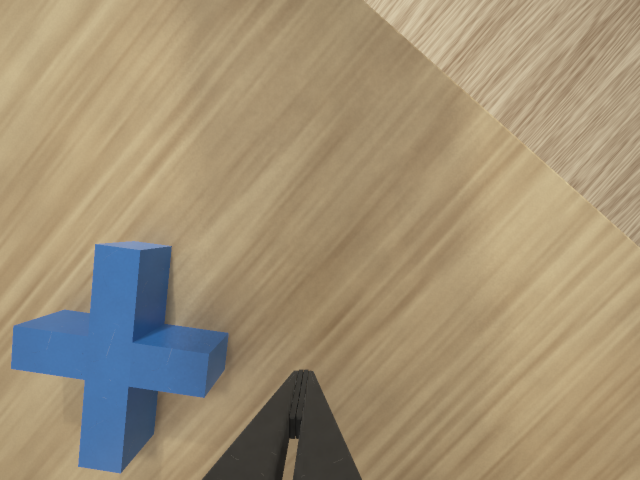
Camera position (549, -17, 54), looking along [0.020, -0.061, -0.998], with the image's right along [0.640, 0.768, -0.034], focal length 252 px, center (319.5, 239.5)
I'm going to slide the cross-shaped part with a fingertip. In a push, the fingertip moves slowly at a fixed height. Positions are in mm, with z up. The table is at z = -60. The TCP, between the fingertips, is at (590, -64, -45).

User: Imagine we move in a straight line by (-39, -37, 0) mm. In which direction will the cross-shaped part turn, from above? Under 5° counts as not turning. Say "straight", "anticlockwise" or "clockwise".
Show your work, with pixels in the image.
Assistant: The push goes from (303, 377) to (174, 360).
In the image, it goes mostly left.
The center of mass is at (127, 349). Projected to the push's height, it's at (118, 355).
The push's line passes through the center of mass.
Pushing left, through the center of mass, slides it with almost no turn.
Answer: straight
